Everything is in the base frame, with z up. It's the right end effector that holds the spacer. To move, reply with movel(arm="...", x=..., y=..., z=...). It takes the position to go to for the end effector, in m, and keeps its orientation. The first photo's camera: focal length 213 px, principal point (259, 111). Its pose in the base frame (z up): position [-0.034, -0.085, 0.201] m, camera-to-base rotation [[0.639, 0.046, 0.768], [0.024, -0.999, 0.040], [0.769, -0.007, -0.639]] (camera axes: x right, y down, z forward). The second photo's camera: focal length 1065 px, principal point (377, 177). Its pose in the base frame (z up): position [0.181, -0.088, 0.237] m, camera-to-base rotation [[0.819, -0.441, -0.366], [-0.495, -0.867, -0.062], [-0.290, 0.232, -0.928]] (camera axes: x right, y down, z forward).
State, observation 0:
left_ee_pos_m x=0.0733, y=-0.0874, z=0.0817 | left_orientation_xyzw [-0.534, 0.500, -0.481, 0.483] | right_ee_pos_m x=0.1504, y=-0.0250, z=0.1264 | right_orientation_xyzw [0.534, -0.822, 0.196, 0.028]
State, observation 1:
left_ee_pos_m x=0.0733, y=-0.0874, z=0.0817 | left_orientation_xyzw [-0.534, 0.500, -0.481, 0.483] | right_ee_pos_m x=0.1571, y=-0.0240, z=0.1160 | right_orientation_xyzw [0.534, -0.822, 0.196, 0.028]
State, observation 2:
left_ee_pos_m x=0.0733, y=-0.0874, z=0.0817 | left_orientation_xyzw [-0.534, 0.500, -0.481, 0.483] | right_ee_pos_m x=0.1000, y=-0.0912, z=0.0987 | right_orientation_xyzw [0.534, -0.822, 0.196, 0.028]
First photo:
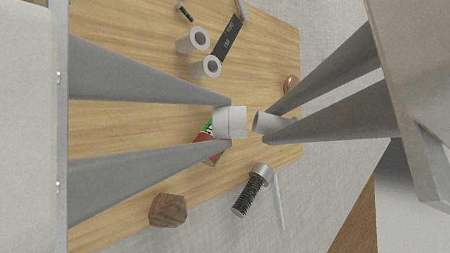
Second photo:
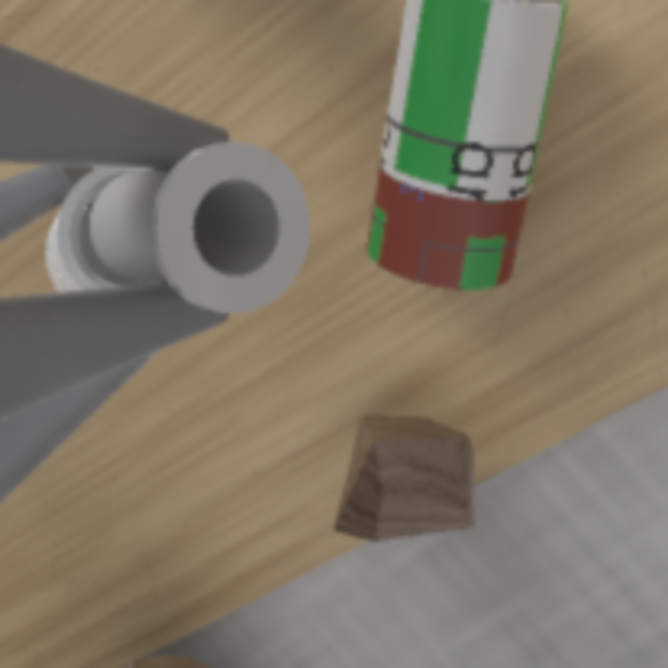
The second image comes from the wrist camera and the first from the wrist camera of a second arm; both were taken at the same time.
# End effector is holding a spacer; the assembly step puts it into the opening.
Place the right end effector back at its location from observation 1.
movel(arm="right", x=0.1571, y=-0.0240, z=0.1160)
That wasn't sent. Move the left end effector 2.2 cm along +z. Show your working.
Now at x=0.0733, y=-0.0874, z=0.0817
Move by x=0.0000, y=0.0000, z=0.0220
x: 0.0733 + 0.0000 = 0.0733
y: -0.0874 + 0.0000 = -0.0874
z: 0.0817 + 0.0220 = 0.1037
Final answer: movel(arm="left", x=0.0733, y=-0.0874, z=0.1037)
